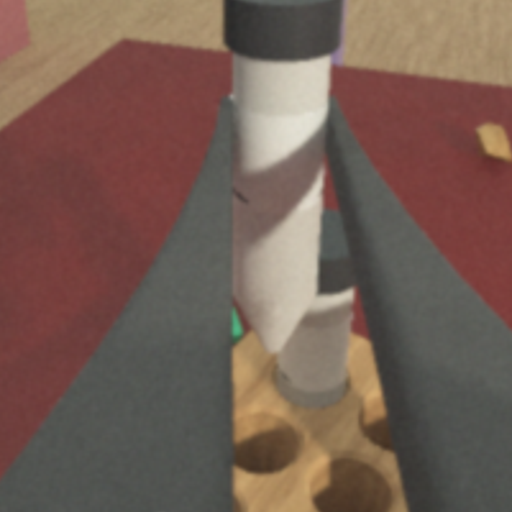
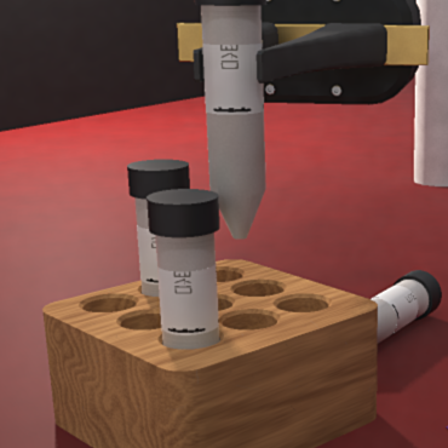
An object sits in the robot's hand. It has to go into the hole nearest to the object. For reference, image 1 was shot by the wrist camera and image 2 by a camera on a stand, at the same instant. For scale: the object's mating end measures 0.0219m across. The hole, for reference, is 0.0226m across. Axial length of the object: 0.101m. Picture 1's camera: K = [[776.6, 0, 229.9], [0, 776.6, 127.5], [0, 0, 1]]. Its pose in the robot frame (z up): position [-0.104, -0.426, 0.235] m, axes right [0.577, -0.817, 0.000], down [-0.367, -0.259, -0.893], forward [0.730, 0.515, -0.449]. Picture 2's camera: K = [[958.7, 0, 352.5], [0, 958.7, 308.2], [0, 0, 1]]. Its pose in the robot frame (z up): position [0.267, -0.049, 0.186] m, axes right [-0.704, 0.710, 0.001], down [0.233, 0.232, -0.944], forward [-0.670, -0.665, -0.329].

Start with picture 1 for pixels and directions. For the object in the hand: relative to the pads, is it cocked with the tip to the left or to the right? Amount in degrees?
0 degrees
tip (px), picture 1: (272, 345)
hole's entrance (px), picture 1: (260, 438)
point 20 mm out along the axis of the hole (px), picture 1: (262, 387)
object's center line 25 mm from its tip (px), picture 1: (274, 271)
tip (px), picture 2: (240, 237)
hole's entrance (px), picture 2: (249, 319)
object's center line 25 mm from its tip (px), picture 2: (237, 175)
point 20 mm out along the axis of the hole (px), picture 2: (247, 272)
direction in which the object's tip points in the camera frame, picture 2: [0.00, 0.94, 0.33]
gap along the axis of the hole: 3.47 cm
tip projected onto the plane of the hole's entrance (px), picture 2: (243, 319)
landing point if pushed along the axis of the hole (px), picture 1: (269, 436)
